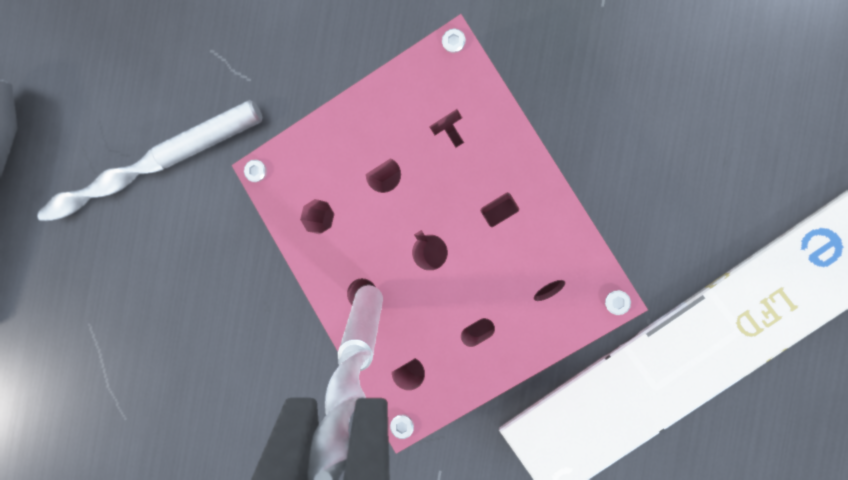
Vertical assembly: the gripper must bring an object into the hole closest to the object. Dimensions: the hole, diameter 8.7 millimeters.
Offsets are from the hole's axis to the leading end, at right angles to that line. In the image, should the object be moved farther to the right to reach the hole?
No

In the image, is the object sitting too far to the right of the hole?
Yes

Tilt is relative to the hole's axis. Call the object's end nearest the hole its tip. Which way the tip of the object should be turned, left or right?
It should be turned to the right.

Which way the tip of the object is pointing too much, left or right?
It points too much to the left.

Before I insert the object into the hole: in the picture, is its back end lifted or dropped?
Dropped

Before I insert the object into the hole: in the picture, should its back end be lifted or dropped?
Lifted

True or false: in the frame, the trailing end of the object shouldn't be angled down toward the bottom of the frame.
True

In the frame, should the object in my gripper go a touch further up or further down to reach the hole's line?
up
